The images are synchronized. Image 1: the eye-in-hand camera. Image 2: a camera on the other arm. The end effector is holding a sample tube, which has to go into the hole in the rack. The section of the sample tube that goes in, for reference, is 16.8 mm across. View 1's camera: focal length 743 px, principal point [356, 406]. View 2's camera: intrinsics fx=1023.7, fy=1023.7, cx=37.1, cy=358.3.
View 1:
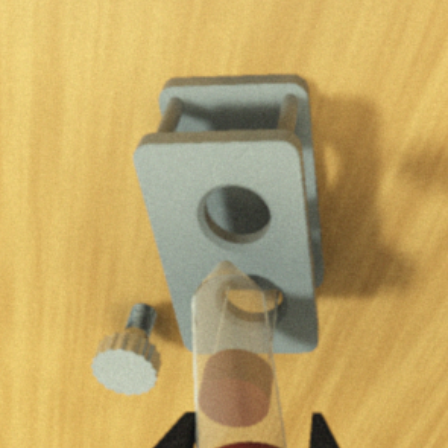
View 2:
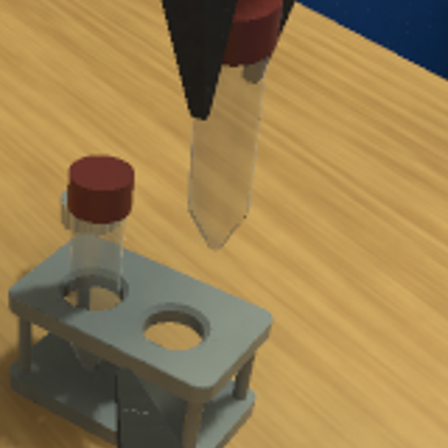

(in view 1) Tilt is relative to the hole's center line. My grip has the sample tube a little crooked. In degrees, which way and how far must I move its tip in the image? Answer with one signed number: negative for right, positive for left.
-10°

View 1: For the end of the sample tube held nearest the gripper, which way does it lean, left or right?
right

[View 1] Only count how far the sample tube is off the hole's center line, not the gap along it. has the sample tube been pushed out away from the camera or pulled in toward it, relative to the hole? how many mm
pulled in toward the camera, 12.1 mm

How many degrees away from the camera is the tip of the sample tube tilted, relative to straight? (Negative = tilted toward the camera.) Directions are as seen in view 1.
6°

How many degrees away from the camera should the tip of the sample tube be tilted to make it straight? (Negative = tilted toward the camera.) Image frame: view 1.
-6°

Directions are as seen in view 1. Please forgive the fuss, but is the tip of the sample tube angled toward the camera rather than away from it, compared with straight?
No
